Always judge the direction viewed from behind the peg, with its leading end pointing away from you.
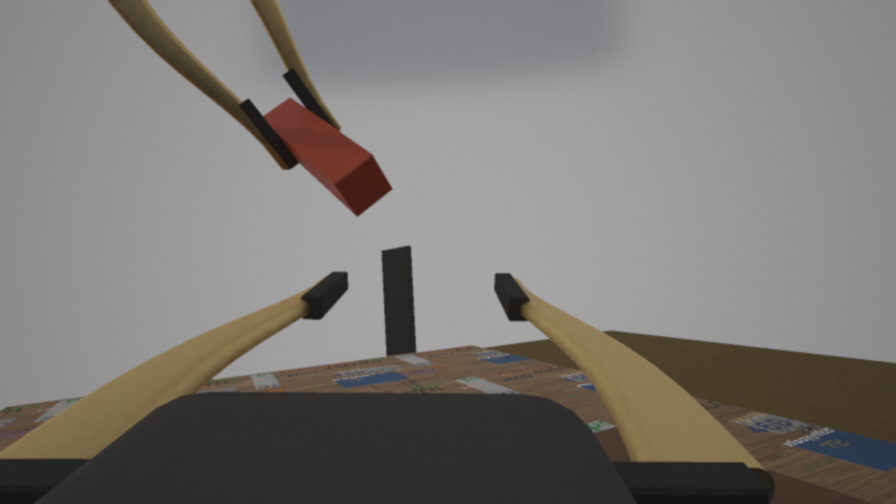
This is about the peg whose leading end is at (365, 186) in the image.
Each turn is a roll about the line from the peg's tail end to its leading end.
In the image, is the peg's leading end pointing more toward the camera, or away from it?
Toward
